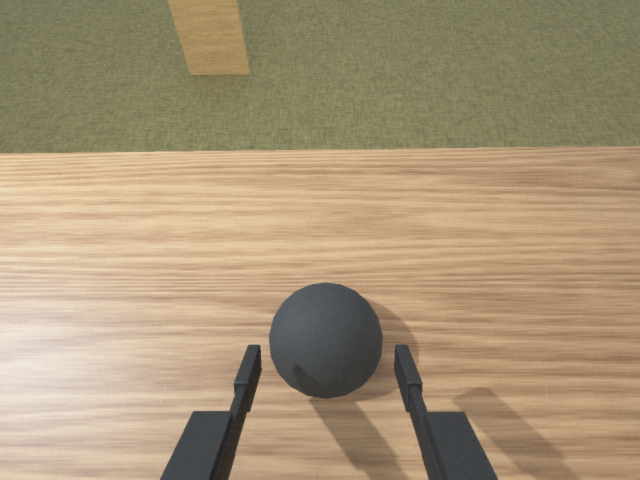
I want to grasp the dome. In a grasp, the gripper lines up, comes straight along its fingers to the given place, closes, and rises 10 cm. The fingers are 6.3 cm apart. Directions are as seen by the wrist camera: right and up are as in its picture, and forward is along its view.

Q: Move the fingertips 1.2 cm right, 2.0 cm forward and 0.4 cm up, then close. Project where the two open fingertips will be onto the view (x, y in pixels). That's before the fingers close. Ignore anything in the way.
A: (289, 338) and (409, 338)

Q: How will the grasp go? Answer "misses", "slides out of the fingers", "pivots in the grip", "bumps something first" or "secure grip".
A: bumps something first
